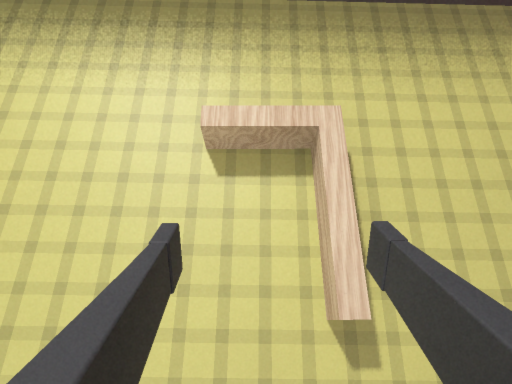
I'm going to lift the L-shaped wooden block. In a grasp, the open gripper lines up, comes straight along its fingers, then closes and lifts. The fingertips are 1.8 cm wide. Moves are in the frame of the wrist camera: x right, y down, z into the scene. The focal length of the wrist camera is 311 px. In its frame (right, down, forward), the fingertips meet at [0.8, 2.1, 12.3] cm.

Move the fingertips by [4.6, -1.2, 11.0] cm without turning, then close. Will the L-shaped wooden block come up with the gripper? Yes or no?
Yes

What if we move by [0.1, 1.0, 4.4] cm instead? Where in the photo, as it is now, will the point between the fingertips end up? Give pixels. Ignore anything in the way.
[272, 249]

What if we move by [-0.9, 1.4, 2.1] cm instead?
[252, 268]

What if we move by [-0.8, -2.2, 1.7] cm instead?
[254, 189]

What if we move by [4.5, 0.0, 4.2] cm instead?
[354, 232]

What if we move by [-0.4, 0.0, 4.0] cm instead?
[263, 232]

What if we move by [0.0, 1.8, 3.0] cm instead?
[271, 272]

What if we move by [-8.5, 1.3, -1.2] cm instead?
[41, 287]

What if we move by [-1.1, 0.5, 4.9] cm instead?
[249, 240]
